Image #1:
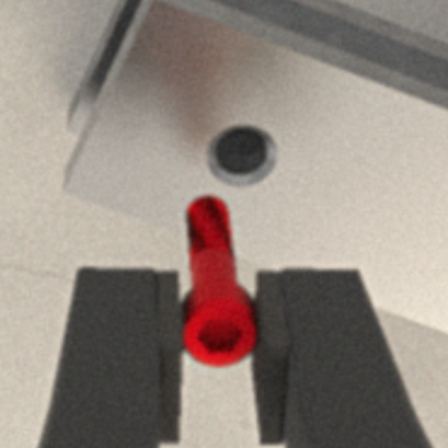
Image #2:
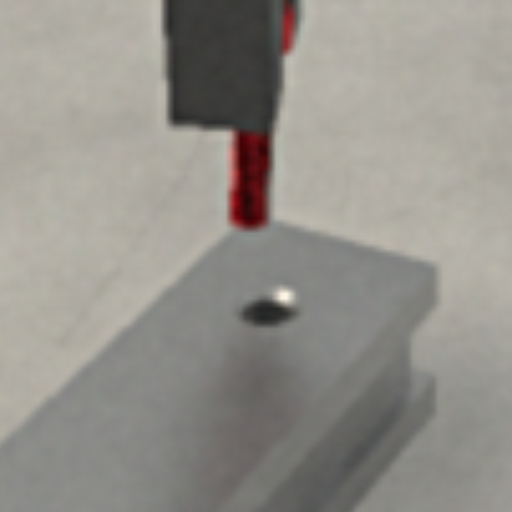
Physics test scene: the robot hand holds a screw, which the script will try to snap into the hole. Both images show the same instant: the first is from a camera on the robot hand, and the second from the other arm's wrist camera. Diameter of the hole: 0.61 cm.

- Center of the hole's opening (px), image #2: [267, 306]

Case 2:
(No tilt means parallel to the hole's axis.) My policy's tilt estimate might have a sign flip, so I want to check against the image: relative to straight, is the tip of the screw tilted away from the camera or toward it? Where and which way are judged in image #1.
The tip is tilted away from the camera.

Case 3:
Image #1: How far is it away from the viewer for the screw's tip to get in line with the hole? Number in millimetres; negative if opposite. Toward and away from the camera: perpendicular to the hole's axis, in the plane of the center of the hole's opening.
-1.8

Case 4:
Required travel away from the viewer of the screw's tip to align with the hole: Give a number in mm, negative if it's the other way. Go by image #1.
-1.8
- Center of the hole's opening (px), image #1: [241, 156]
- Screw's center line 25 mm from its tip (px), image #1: [218, 321]
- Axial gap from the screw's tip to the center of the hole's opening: 9.2 mm
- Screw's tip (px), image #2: [248, 220]
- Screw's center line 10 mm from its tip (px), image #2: [252, 146]
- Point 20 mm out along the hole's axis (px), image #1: [253, 242]
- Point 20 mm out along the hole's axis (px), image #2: [263, 160]
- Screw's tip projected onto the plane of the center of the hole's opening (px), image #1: [203, 175]
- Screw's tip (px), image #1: [207, 213]
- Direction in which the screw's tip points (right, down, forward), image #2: [-0.05, 0.91, 0.40]
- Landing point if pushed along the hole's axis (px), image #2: [250, 285]

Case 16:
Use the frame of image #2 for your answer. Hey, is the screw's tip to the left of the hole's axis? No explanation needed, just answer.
Yes

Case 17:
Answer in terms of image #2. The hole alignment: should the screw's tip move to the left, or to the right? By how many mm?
Right, 1.8 mm
